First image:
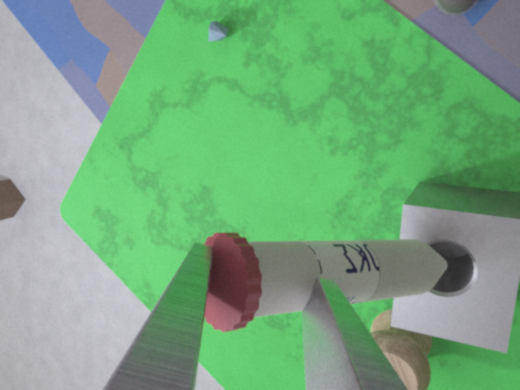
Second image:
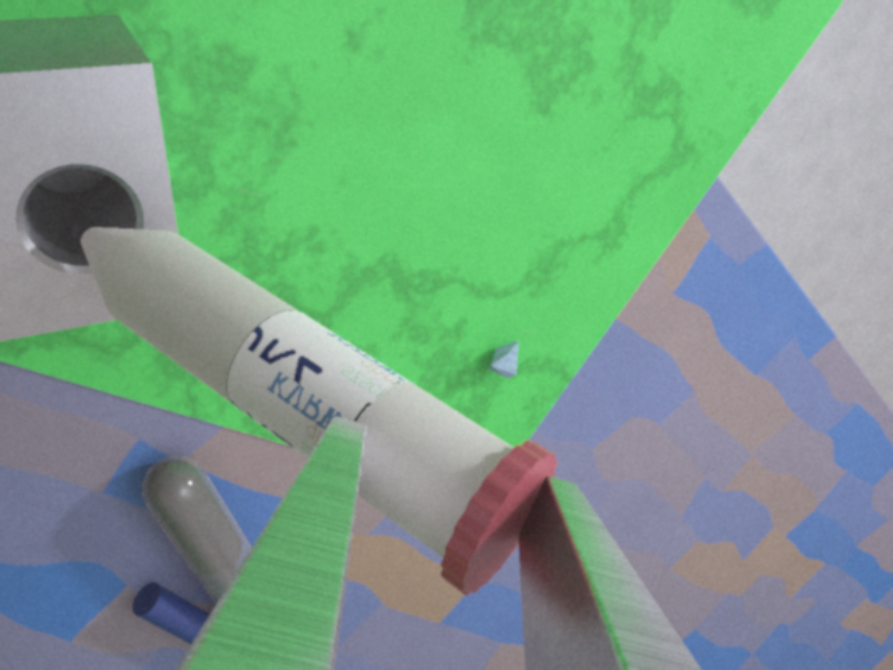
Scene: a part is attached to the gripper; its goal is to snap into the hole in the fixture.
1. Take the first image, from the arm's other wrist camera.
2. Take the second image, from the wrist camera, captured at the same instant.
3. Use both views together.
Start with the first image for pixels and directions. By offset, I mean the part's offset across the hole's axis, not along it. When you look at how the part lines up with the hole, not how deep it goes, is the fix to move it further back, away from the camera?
Yes

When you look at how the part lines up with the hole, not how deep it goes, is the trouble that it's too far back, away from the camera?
No

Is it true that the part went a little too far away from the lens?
No

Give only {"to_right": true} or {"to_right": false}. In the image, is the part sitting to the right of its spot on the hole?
{"to_right": false}

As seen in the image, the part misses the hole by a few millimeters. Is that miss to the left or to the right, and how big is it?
To the left, 1.8 mm

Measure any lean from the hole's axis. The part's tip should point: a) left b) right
a

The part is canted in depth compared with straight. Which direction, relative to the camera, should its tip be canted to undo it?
Toward the camera

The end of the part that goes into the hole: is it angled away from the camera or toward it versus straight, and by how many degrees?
Away from the camera, 8°
